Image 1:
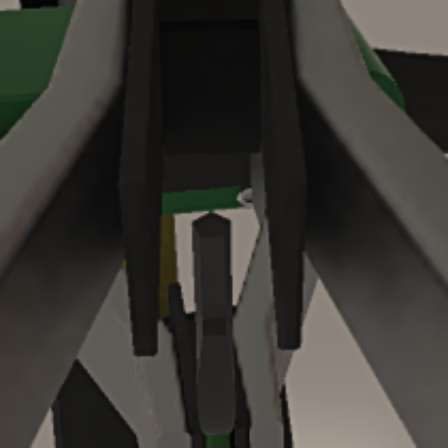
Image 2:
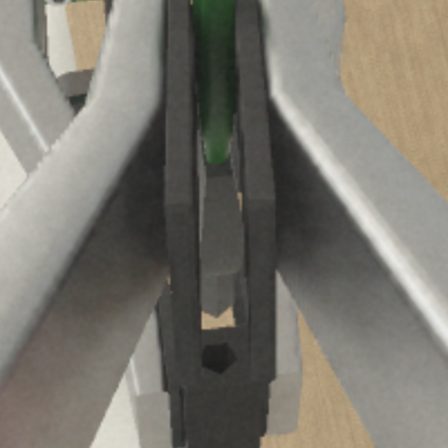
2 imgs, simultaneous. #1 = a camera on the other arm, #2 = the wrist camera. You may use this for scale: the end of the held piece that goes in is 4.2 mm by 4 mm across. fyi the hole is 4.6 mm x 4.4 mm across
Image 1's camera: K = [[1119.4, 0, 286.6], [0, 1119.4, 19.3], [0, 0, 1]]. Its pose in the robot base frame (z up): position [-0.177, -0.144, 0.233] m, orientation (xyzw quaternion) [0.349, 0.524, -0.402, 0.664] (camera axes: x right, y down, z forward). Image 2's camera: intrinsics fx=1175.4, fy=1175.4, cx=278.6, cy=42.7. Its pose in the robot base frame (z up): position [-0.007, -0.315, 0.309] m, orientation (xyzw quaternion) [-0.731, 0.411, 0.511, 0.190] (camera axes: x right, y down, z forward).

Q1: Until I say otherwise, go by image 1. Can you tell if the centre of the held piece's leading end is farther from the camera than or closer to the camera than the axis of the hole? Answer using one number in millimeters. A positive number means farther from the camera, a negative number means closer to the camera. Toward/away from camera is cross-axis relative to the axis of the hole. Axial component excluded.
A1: 1.0
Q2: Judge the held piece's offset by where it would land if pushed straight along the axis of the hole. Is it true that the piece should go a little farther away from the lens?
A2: No
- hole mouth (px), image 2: (217, 357)
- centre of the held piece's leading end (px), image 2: (214, 302)
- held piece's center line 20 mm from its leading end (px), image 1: (214, 352)
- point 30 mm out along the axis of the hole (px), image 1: (218, 364)
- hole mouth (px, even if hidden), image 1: (212, 131)
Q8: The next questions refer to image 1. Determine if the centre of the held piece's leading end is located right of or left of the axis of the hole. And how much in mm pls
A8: 0.3 mm left
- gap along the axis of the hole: 12.0 mm
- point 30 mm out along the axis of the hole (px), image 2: (213, 185)
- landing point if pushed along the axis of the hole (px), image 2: (216, 364)
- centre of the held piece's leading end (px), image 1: (211, 224)
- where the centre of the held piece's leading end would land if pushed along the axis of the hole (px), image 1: (208, 126)
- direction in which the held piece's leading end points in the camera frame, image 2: [-0.04, 0.68, 0.74]
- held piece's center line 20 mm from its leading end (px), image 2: (214, 200)
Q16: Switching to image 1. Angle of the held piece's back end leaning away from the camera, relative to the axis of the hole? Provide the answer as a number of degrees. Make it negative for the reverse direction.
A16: 8
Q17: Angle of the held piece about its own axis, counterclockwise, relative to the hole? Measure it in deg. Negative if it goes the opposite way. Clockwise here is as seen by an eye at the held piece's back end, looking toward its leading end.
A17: 0
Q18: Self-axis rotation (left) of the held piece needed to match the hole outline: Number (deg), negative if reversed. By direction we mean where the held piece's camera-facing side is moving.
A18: 0
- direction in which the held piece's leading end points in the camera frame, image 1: [0.02, -0.83, -0.56]
